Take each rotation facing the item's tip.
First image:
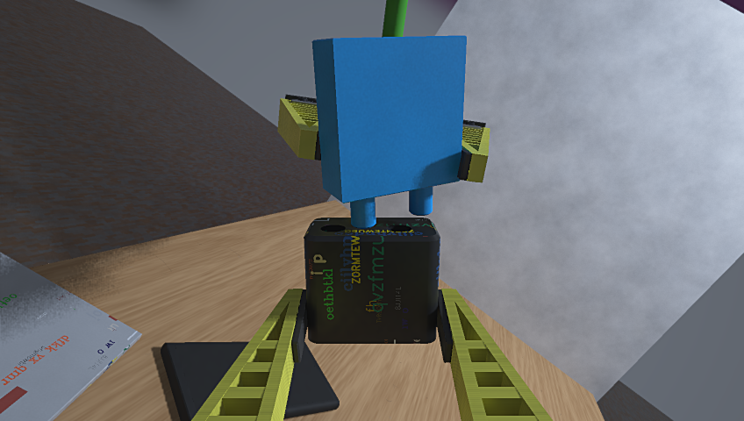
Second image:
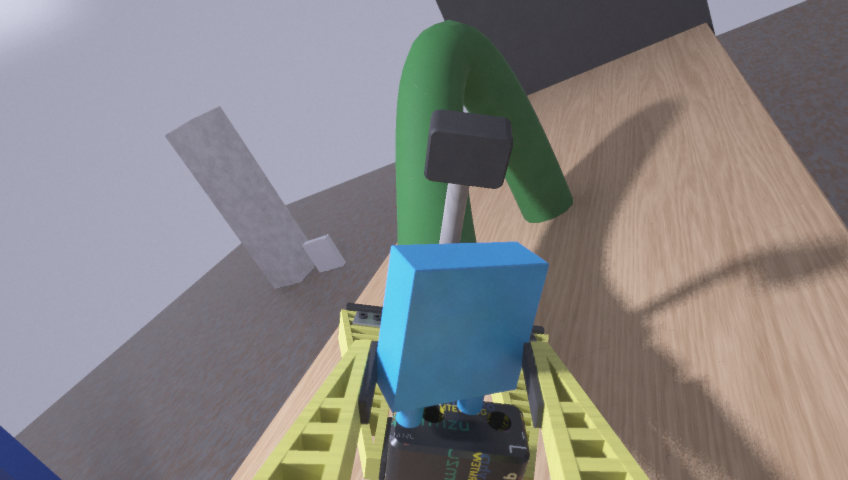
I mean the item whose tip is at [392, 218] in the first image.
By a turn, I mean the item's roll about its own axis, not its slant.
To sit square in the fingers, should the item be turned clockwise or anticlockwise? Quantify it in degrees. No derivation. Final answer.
Anticlockwise, 27°
